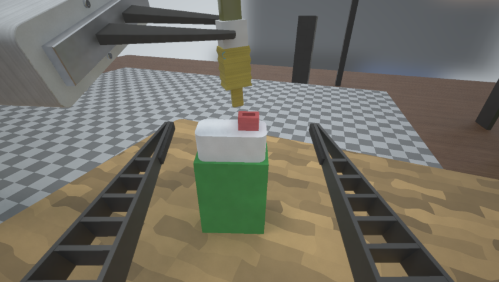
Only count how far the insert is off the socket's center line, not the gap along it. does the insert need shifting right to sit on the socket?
yes

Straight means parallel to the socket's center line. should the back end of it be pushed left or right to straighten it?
right

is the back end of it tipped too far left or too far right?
left

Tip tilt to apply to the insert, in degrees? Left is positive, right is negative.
+3°

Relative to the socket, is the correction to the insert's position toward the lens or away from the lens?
Toward the lens

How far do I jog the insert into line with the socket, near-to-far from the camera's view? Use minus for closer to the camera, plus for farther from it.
-8.7 mm

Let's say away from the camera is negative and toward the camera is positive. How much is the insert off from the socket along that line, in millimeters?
-8.7 mm
